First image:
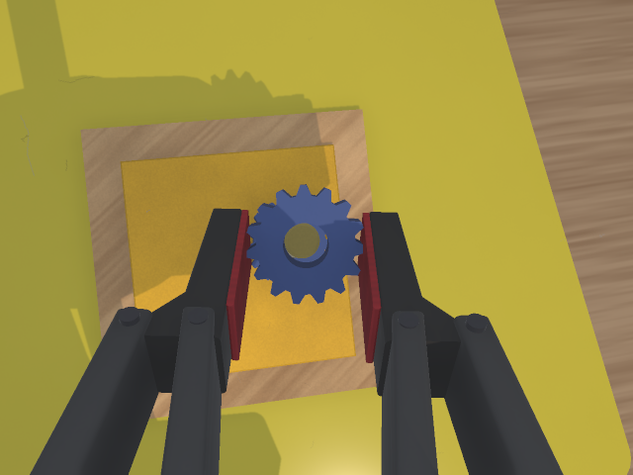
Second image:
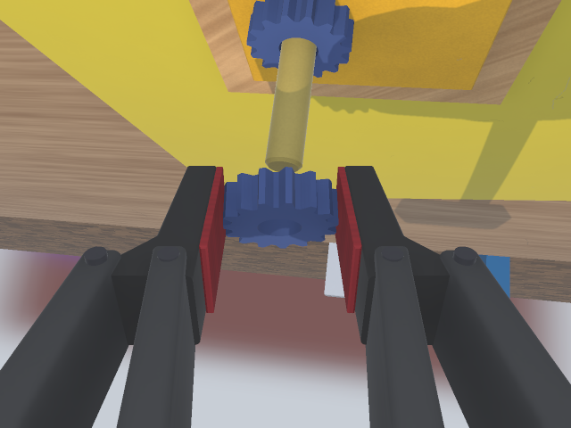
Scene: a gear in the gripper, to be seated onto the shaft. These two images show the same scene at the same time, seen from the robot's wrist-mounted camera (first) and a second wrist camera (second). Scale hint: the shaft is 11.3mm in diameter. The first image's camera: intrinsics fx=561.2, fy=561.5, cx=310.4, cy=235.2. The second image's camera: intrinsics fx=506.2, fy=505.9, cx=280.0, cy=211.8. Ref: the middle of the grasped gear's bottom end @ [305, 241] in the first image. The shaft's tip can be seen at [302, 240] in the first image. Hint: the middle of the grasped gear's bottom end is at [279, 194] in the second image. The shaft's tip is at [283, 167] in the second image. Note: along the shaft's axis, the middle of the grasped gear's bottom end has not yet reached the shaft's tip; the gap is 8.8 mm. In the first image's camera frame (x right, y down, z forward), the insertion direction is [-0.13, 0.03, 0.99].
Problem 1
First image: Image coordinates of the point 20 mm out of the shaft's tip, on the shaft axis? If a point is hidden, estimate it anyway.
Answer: [311, 239]
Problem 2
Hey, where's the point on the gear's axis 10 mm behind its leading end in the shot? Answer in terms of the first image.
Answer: [305, 245]
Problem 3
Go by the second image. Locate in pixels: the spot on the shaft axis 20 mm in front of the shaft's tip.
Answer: [274, 232]
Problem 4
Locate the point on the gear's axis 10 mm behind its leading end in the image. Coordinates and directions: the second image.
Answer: [279, 226]
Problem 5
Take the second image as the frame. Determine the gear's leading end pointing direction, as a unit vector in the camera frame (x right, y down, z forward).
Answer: [0.00, -0.91, 0.41]
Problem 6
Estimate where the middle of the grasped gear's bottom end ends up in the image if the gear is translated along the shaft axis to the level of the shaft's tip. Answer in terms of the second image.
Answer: [283, 166]
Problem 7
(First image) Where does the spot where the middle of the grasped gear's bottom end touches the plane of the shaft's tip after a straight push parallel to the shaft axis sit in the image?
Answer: [302, 241]
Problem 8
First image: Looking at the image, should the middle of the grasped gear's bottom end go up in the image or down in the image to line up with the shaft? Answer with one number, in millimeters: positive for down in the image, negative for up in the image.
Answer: 0
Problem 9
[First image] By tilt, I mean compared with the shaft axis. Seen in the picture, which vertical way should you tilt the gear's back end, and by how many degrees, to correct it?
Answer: Up, 8°
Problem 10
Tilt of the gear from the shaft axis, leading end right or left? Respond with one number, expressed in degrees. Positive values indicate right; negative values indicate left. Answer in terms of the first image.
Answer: 7
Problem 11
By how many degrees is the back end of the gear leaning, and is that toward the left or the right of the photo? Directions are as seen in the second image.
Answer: 7°, toward the right.
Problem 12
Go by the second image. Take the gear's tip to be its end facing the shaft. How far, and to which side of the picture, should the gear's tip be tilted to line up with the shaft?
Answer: 7° to the right
